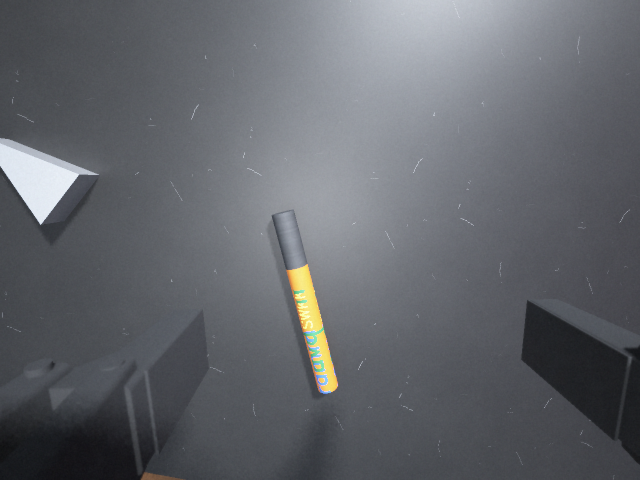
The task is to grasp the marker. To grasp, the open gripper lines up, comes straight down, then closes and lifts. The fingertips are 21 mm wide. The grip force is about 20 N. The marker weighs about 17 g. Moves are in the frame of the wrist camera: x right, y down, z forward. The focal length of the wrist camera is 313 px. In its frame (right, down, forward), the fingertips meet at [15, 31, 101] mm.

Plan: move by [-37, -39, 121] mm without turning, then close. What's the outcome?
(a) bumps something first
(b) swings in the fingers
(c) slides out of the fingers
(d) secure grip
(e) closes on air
d

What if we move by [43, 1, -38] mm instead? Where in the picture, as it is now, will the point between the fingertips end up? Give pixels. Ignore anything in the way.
[601, 394]

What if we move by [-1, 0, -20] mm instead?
[372, 357]
